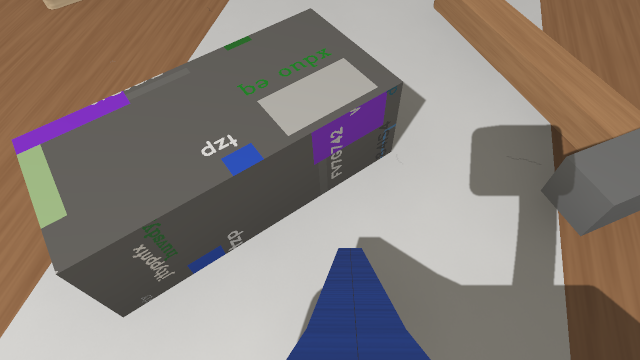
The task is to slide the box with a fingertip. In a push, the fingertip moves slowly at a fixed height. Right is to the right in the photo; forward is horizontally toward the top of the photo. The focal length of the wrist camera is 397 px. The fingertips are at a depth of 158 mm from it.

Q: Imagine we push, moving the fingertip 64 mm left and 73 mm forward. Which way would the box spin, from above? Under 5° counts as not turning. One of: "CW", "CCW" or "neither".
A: CCW

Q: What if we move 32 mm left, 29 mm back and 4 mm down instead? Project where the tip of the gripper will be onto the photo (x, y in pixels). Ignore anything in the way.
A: (265, 345)

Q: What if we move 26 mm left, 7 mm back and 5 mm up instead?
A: (281, 278)
